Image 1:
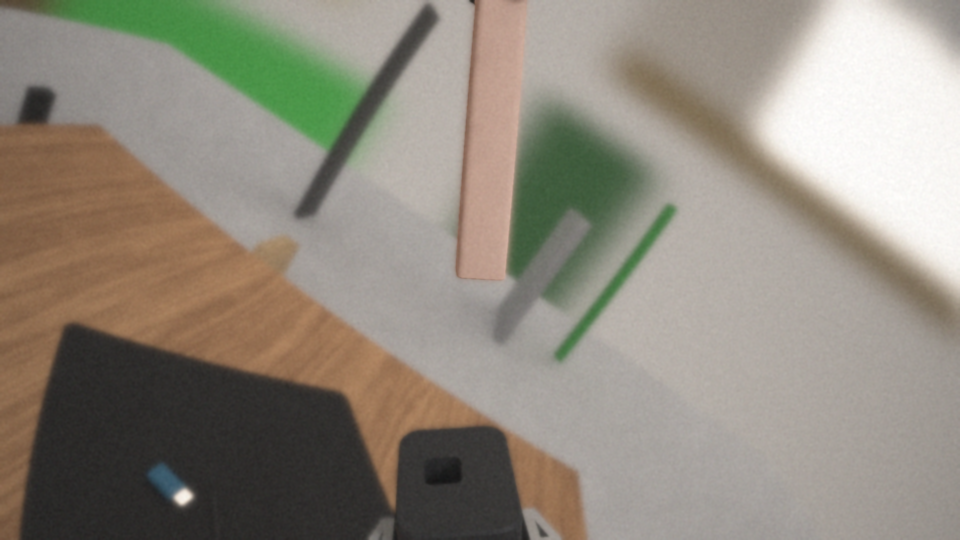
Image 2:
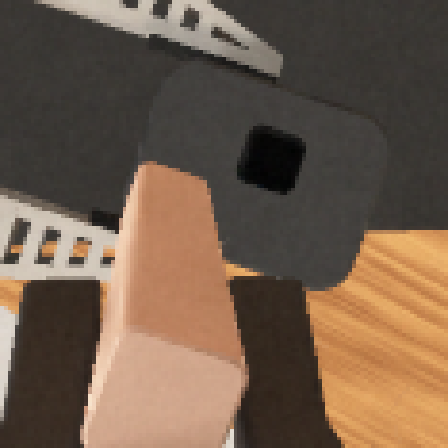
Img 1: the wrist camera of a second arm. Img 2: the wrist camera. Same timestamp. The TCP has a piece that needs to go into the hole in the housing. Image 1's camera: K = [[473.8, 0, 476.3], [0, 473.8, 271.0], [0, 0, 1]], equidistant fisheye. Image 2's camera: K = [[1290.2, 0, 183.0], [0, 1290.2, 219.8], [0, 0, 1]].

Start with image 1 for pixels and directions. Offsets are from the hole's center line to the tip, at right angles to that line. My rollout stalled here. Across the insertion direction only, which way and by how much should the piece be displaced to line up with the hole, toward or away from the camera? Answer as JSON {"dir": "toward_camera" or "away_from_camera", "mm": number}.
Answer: {"dir": "away_from_camera", "mm": 9.1}

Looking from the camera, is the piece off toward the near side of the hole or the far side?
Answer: Near side

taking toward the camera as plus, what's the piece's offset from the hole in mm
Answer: +9.1 mm

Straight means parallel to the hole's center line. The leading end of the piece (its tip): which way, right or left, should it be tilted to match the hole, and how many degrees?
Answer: Right, 6.2°

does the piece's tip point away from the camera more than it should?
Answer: no

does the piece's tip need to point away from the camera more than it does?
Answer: yes

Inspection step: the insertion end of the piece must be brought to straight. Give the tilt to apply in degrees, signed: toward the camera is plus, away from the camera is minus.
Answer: -7.9°

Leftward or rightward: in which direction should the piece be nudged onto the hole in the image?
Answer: Leftward
